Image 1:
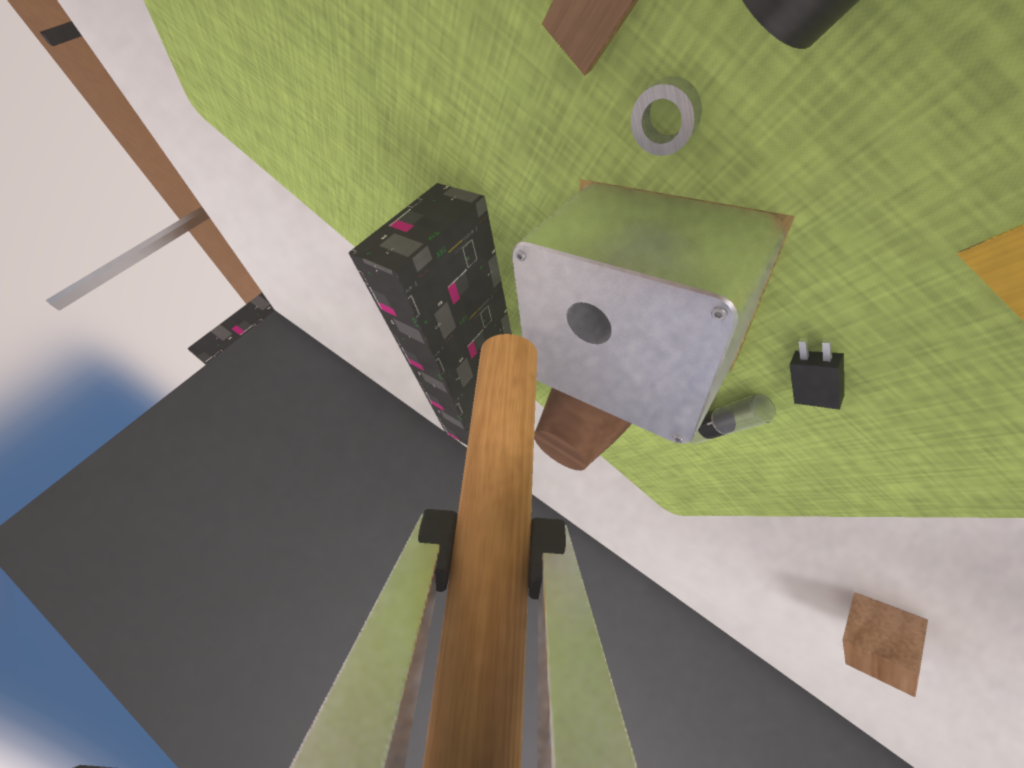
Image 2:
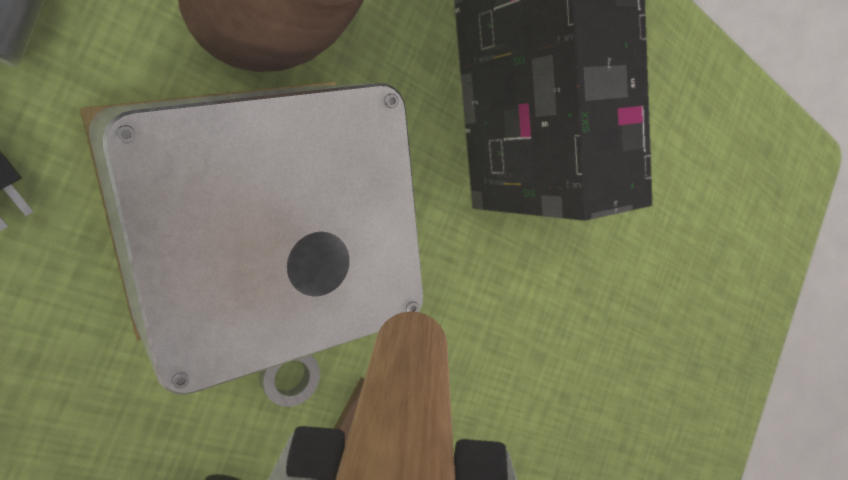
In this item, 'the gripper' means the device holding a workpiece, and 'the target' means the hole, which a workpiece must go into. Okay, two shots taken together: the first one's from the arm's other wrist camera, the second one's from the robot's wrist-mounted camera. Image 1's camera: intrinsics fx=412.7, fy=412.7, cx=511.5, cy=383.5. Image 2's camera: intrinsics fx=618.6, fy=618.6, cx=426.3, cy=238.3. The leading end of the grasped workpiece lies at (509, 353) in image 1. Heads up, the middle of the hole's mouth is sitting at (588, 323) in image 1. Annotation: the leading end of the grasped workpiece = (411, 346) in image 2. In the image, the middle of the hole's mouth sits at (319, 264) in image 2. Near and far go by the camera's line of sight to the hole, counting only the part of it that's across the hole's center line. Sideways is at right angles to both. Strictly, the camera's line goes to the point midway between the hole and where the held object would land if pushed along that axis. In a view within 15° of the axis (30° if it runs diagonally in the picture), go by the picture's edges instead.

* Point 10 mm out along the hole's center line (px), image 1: (575, 339)
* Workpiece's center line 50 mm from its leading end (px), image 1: (495, 504)
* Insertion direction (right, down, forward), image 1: [0.58, -0.65, 0.49]
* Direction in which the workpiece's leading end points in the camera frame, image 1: [0.07, -0.82, 0.57]
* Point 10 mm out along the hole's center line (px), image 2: (332, 272)
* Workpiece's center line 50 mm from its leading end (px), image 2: (400, 442)
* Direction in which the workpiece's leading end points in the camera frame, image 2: [0.01, -0.17, 0.99]
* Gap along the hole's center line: 39.7 mm
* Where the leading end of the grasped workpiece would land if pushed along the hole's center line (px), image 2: (347, 302)
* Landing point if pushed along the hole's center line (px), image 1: (571, 287)
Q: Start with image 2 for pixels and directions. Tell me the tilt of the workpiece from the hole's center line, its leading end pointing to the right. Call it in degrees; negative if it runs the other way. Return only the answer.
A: 32
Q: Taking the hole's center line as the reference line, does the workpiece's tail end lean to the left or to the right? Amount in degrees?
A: Left, 32°
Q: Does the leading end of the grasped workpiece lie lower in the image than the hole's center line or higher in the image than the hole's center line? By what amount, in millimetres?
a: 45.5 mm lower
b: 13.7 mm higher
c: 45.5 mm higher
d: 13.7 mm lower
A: d
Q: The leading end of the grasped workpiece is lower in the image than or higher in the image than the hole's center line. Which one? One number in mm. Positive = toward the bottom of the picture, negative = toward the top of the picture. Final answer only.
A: 13.7
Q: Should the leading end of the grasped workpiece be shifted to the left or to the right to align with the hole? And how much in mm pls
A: Left, 8.9 mm
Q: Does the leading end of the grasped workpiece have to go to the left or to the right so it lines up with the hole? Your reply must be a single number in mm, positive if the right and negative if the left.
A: -8.9
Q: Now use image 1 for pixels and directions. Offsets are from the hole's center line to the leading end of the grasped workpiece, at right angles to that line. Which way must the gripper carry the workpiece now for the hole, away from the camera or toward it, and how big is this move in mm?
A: Away from the camera, 8.4 mm.
